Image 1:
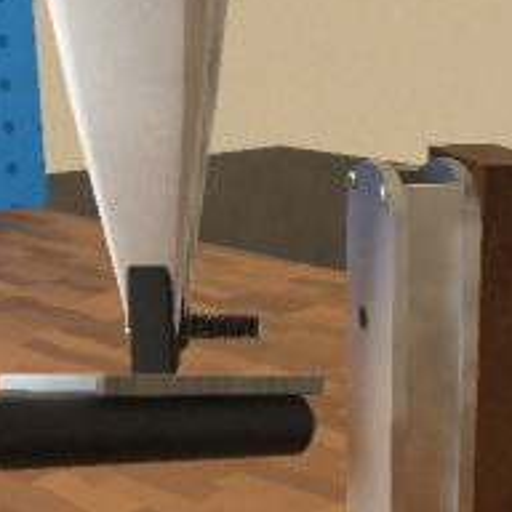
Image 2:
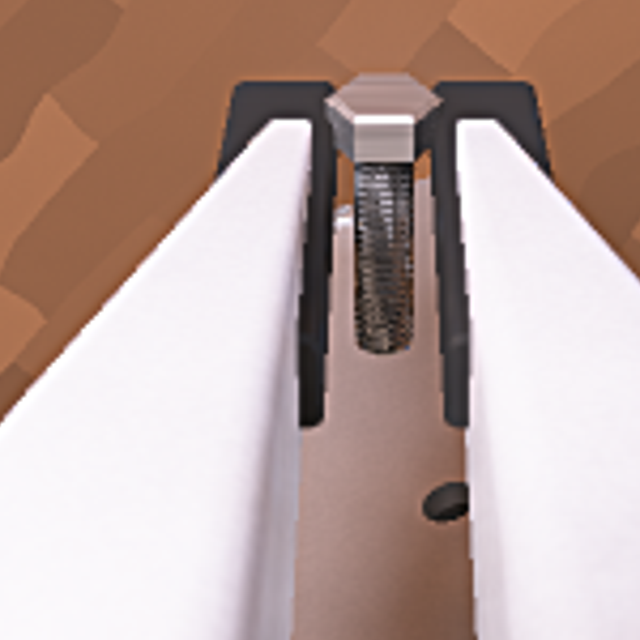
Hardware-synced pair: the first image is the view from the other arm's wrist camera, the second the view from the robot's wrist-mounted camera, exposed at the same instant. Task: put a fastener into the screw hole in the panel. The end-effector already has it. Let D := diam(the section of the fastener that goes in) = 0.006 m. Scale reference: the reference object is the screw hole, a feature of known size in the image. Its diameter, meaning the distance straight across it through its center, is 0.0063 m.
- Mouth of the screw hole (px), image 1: x=362, y=318
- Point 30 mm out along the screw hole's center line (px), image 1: x=232, y=328
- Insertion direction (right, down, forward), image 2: [0.31, 0.88, 0.35]
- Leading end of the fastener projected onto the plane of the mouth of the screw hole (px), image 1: x=362, y=318
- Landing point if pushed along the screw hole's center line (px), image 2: x=450, y=500

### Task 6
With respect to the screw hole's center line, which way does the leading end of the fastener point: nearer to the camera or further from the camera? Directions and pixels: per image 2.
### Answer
Further

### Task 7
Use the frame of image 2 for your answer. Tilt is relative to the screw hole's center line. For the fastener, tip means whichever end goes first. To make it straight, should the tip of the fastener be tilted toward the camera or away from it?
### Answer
The tip should be tilted 4° toward the camera.
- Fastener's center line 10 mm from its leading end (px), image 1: x=214, y=326
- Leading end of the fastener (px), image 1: x=260, y=326
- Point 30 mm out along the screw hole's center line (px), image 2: x=363, y=293

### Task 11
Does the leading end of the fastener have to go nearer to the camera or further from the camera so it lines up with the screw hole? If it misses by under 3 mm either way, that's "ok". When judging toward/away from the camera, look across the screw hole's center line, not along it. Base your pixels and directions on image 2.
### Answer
ok

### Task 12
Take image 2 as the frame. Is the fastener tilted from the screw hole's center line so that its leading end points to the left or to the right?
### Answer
Left

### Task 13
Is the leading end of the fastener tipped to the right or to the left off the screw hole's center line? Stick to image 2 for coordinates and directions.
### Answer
Left
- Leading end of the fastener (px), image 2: x=384, y=340
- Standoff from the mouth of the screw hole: 23.8 mm
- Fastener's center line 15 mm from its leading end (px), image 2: x=384, y=216
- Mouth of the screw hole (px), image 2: x=449, y=501
